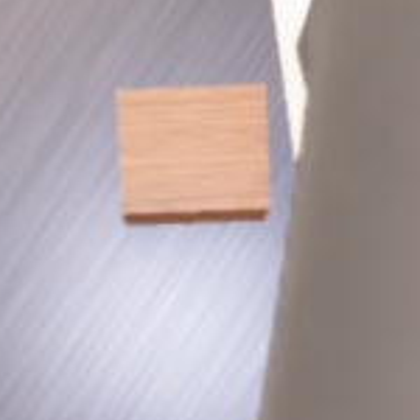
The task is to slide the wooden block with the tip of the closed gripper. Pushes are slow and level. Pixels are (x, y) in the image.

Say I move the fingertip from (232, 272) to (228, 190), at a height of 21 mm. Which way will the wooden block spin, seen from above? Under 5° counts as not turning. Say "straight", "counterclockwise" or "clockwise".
counterclockwise

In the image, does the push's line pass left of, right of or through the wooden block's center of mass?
Right of it

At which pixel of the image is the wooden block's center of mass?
(192, 157)

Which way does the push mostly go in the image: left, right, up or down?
up
